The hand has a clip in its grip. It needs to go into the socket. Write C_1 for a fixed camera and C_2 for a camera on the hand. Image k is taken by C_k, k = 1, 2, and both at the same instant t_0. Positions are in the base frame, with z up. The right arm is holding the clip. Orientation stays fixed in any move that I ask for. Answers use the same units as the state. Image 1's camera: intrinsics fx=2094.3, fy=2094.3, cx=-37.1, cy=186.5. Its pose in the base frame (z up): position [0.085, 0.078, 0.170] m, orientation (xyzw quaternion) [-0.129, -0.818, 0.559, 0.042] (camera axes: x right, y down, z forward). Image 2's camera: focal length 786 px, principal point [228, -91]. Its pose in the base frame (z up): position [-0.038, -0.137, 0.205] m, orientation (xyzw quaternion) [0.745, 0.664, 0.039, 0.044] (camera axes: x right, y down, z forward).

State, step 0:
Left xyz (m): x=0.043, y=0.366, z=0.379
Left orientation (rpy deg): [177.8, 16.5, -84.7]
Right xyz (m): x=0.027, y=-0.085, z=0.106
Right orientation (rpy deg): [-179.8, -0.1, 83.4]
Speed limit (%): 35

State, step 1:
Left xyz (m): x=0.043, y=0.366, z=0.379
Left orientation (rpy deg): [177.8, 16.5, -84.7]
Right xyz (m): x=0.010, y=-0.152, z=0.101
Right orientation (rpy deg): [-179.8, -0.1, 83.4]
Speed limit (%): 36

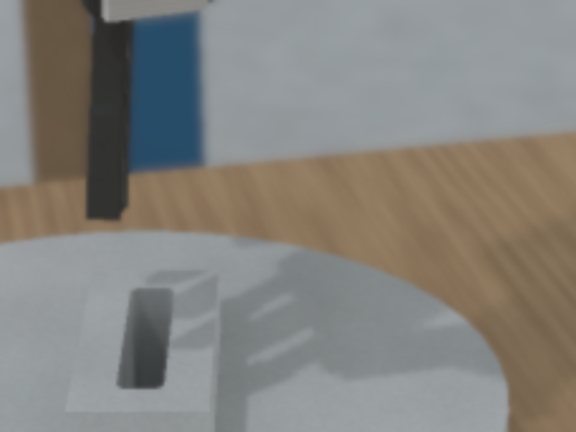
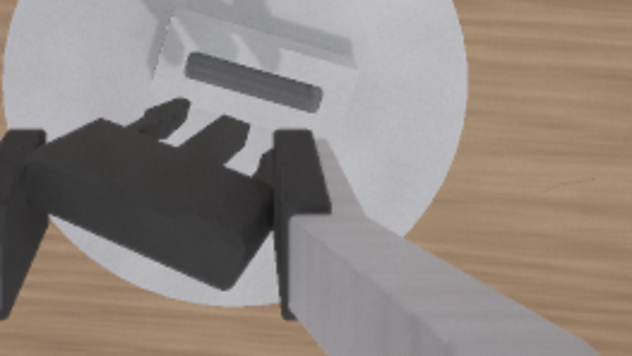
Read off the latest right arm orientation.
[-179.8, -0.1, 83.4]
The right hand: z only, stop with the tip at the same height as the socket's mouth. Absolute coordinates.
x=0.010, y=-0.152, z=0.086
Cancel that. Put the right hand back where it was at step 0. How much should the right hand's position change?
x=0.017, y=0.067, z=0.005
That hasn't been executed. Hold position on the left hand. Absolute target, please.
x=0.043, y=0.366, z=0.379
